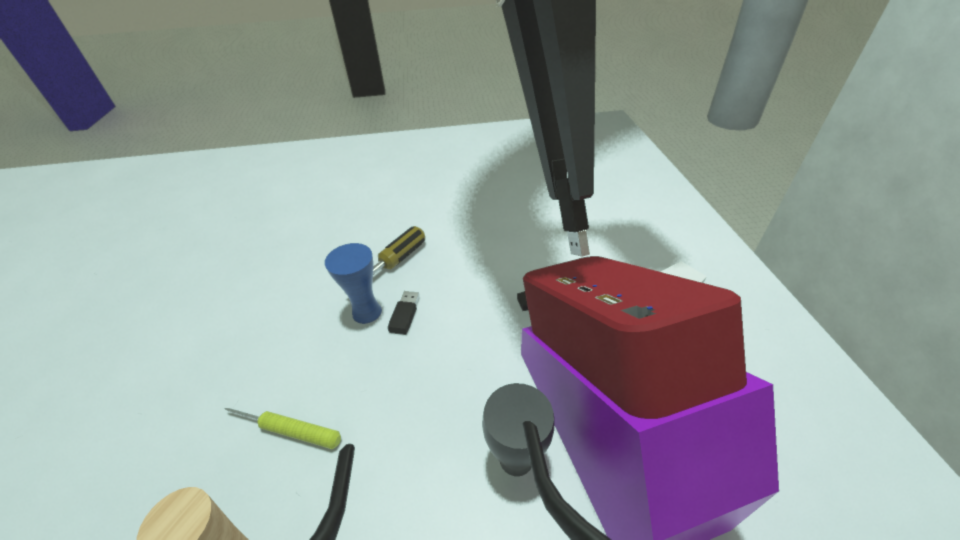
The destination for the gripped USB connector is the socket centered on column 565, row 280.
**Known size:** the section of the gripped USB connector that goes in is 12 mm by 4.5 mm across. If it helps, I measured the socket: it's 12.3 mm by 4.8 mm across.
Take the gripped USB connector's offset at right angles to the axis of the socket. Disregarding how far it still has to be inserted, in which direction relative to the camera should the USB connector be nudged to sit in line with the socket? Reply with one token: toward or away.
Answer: away

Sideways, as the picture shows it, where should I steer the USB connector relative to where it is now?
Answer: Further left
